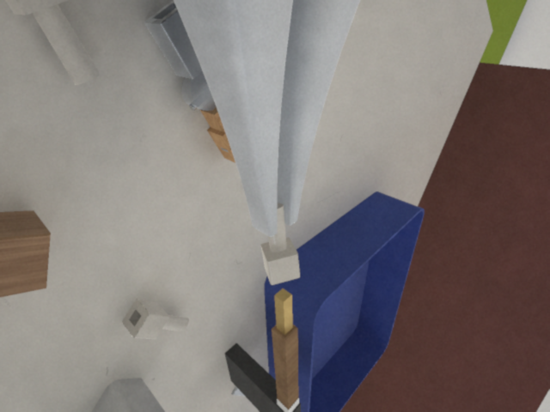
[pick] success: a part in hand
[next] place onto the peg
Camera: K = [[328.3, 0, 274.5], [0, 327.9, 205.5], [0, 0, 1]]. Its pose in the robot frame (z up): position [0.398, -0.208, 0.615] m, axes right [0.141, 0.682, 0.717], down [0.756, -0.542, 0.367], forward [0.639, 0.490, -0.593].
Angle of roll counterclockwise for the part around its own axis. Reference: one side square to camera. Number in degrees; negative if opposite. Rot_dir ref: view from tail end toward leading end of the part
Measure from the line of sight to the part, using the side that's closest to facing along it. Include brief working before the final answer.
Across its leading end, its midline runs from (267, 275) to (296, 268)
Square to the camera, that would run from (267, 274) to (296, 270)
So it's rolled about 10° counterclockwise
=> 10
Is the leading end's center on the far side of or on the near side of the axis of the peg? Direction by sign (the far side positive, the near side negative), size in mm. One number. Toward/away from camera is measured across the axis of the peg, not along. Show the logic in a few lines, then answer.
Leading end at (281, 272), peg at (283, 295)
Gap along the axis ≈ 10.0 mm
Pushed straight on, it lands at (282, 287)
Its miss has a component of 7.9 px to the far side
Scale that way ≈ 1.66 px/mm
Offset = 7.9 / 1.66 = 4.8 mm
=> 4.8
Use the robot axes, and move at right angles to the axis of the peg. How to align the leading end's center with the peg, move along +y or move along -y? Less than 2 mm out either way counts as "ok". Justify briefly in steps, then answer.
Move right ≈ 0.1 mm, along [0.10, 0.70, 0.71]
Move to the far side ≈ -4.8 mm, along [0.10, 0.70, -0.71]
y: 0.1 × 0.7 + -4.8 × 0.7 = -3.3 mm
=> -y
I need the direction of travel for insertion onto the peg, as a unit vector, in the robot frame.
[0.99, -0.14, 0.00]
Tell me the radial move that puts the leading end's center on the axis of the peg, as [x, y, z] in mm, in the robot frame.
[-0.5, -3.3, 3.4]
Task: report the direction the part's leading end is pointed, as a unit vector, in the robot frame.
[0.98, -0.15, 0.11]
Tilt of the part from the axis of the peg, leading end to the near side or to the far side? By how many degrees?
near side, 5°
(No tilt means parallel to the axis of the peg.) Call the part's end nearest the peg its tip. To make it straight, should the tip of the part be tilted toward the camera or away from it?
The tip should be tilted 5° away from the camera.
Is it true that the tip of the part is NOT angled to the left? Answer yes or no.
yes
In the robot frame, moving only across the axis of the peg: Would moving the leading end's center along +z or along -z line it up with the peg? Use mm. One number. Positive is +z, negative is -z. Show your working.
Move right ≈ 0.1 mm, along [0.10, 0.70, 0.71]
Move to the far side ≈ -4.8 mm, along [0.10, 0.70, -0.71]
z: 0.1 × 0.71 + -4.8 × -0.71 = 3.5 mm
=> 3.5
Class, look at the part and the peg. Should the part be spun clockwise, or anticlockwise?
anticlockwise
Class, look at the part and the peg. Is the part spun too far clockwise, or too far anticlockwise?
clockwise
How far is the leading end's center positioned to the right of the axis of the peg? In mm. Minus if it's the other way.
-0.1
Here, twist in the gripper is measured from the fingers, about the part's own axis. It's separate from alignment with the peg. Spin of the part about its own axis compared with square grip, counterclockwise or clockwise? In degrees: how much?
clockwise, 31°
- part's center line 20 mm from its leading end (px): (276, 236)
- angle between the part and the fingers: 7°
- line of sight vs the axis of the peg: 40°
